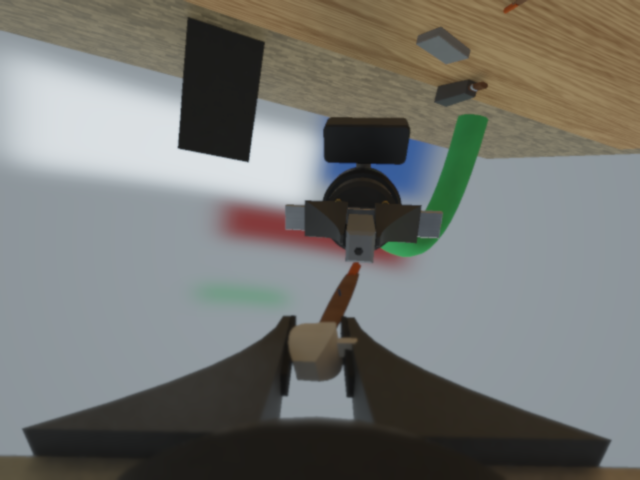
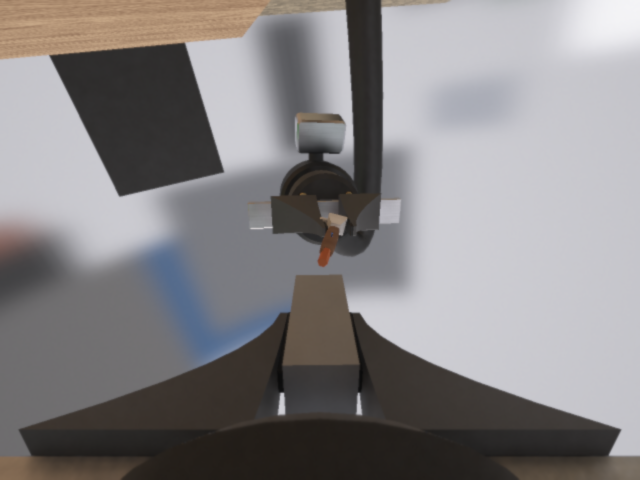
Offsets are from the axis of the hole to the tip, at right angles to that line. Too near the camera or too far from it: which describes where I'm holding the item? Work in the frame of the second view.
Too near the camera.
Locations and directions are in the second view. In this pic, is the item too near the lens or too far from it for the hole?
Too near
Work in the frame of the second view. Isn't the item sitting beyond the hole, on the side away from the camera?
No
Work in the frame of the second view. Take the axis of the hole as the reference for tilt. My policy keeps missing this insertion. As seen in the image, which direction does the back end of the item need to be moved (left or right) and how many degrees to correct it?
Left, 9.7 degrees
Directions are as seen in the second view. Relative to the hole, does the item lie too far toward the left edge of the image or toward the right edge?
It lies too far toward the right edge.
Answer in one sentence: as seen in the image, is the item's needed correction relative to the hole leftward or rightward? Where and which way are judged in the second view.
Its needed correction is leftward.
